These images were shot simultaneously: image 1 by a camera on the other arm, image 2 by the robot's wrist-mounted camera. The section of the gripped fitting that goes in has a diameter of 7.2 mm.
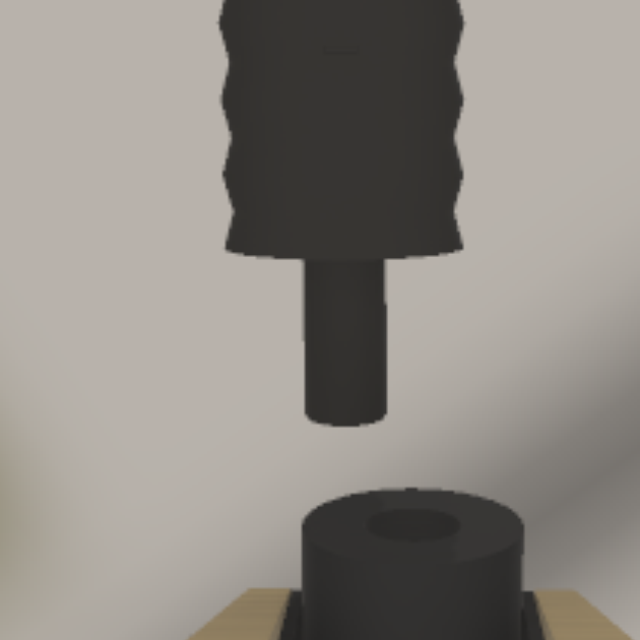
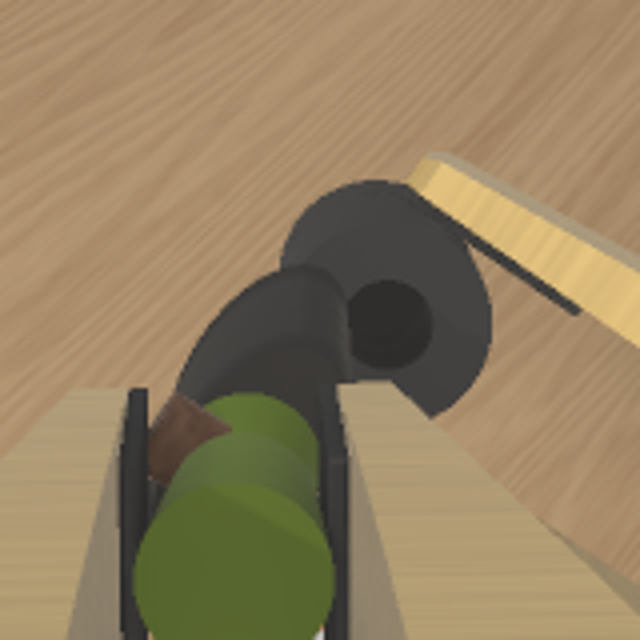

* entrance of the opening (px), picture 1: (413, 524)
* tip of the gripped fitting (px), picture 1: (346, 415)
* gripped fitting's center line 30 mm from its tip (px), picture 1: (342, 73)
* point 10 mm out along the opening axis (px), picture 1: (413, 411)
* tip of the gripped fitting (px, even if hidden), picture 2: (262, 338)
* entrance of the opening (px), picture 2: (387, 325)
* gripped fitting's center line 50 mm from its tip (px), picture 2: (244, 489)
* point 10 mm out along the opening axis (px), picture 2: (393, 349)
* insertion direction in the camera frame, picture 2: [-0.04, -0.14, 0.99]
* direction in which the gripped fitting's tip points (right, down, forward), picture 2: [-0.01, -0.14, 0.99]
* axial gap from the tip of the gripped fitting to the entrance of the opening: 6.7 mm
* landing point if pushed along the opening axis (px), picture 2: (261, 322)
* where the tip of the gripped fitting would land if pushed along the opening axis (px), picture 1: (346, 487)

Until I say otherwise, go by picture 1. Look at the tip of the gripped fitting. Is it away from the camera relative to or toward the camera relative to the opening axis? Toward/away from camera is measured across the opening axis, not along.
away

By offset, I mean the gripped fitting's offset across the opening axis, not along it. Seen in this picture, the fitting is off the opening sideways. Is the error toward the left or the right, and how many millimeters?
Toward the left, 5.8 mm

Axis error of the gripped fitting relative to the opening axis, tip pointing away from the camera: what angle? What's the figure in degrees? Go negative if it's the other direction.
-1

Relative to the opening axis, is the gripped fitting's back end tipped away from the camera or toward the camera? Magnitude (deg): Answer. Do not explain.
away, 1°
